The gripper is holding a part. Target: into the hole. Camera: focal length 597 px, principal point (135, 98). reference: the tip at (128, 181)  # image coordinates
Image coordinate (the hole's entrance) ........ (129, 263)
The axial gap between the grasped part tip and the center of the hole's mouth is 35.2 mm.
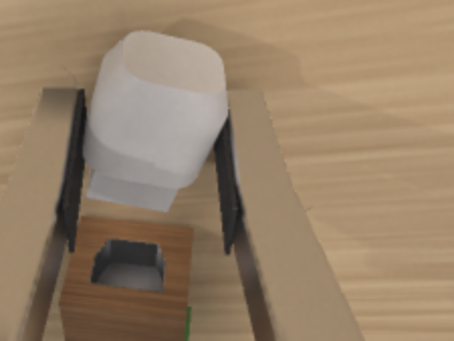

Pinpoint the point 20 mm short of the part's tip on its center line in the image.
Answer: (151, 121)

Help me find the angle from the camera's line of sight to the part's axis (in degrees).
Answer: 41

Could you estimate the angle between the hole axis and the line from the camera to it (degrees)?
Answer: 34

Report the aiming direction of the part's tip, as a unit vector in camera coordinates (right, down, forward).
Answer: [-0.25, 0.71, 0.66]

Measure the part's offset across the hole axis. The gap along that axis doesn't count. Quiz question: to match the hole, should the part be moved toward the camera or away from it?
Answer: Away from it

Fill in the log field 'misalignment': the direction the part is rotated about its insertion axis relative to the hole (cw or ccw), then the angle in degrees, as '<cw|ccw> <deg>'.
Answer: ccw 6

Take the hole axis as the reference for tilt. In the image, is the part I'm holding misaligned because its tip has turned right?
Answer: No

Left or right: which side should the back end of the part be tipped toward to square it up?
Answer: Left

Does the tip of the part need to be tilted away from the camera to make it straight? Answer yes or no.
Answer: no
